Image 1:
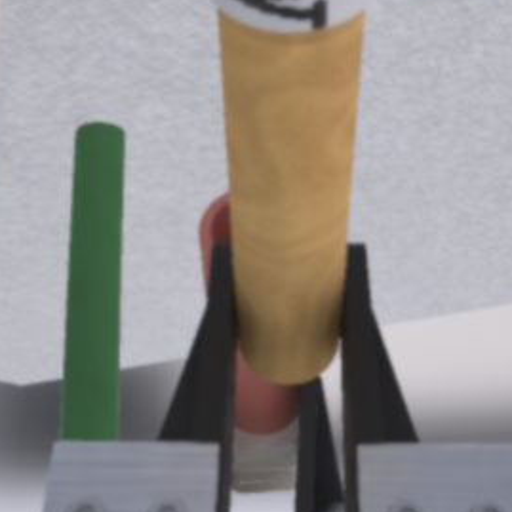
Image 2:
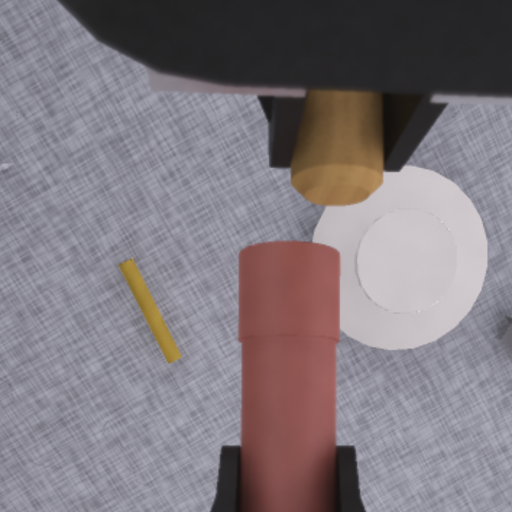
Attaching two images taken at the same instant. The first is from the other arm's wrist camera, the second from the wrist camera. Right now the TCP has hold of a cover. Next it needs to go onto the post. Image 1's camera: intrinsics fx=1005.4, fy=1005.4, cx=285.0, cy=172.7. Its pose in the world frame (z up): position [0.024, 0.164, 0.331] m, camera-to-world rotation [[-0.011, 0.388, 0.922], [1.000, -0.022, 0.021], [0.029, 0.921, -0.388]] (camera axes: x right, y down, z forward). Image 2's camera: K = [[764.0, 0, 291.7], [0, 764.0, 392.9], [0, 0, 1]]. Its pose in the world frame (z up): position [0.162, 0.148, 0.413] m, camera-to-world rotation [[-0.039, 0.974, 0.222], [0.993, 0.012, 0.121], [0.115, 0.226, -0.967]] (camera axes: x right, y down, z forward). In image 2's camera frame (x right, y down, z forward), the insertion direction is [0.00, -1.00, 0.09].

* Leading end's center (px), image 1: (255, 229)
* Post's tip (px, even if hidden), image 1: (288, 347)
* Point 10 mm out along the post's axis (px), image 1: (288, 383)
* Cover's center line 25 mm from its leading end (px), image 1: (258, 315)
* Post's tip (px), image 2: (336, 195)
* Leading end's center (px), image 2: (289, 253)
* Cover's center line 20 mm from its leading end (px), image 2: (288, 369)
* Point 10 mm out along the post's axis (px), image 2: (337, 263)
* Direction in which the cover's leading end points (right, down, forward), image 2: [0.01, -1.00, 0.06]
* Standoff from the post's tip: 2.6 mm
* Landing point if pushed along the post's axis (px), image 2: (289, 238)
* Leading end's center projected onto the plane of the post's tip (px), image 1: (255, 218)
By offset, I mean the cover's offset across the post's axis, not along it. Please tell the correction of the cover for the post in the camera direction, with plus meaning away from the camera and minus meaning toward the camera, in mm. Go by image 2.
-21.3 mm
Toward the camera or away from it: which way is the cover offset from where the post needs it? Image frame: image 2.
Away
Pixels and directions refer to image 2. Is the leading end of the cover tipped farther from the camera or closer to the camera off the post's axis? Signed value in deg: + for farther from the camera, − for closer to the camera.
-1.4
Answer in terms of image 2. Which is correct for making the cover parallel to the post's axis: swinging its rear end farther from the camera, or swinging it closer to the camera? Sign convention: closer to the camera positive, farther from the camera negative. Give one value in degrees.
1.4
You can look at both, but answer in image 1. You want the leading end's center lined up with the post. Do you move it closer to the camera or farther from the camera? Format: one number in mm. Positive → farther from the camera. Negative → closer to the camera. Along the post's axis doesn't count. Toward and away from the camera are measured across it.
-22.2
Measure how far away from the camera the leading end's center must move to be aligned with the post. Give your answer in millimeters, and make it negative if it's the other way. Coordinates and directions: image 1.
-22.2
